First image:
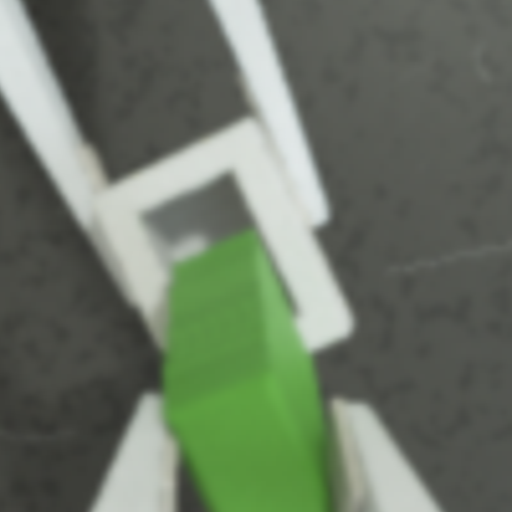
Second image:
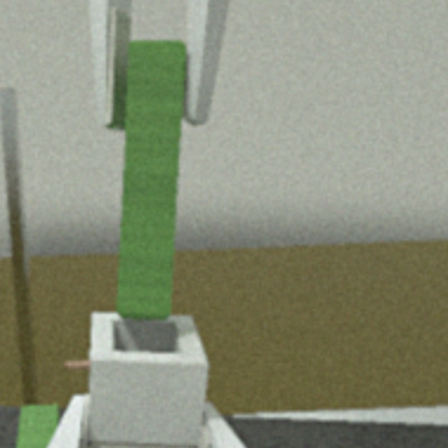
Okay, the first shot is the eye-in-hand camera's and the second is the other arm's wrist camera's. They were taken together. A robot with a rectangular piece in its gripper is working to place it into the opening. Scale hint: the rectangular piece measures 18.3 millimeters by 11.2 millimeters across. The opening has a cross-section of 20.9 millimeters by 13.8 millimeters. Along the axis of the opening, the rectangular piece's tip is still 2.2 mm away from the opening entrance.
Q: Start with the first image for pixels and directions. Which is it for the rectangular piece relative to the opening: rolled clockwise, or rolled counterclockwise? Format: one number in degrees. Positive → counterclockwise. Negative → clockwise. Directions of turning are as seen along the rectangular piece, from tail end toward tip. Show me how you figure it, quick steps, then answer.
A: Across its tip, its midline runs from (207, 321) to (275, 293)
Matched to the opening, that would run from (208, 322) to (274, 291)
So it's rolled about 2° clockwise
Answer: -2

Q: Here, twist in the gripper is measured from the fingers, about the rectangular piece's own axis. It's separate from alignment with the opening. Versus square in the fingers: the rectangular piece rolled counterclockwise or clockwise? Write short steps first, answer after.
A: Across its tip, its midline runs from (207, 321) to (275, 293)
Square in the fingers, that would run from (204, 305) to (277, 309)
So it's rolled about 27° counterclockwise
Answer: Counterclockwise

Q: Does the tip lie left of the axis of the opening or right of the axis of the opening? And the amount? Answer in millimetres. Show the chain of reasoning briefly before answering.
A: Tip at (241, 307), opening at (217, 265)
Gap along the axis ≈ 2.2 mm
Pushed straight in, it lands at (242, 306)
Its miss has a component of 25.7 px right
Scale that way ≈ 7.75 px/mm
Offset = 25.7 / 7.75 = 3.3 mm
Answer: 3.3 mm right

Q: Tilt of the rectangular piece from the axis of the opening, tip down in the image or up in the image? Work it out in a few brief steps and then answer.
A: Tip at (241, 307)
50 mm back along its center line: (253, 460)
If it were straight, that would be at (200, 350)
The difference has a component of 110.0 px down in the image
At about 10.15 px/mm, that's 110.0 / 10.15 = 10.8 mm
Its tail end leans asin(10.8 / 50) = 12° that way, so its tip points up in the image
Answer: Up

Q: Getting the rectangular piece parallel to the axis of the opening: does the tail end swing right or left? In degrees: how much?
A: 6 deg left

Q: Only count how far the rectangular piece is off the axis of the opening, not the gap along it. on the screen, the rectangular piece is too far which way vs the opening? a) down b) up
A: a

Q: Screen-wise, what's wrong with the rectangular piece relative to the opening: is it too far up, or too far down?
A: It's too far down on the screen.
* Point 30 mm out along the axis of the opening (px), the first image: (192, 281)
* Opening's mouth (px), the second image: (145, 335)
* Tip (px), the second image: (141, 316)
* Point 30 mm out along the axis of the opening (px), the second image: (155, 191)
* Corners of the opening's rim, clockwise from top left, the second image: (113, 319), (173, 321), (182, 353), (114, 350)
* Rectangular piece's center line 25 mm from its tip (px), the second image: (148, 200)
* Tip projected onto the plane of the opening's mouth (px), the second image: (141, 326)

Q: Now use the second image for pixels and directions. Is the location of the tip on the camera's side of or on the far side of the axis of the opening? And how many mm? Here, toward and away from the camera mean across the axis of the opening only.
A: 6.1 mm to the far side

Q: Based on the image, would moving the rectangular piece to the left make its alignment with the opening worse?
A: Yes

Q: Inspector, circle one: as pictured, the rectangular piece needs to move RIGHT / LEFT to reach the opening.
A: Right
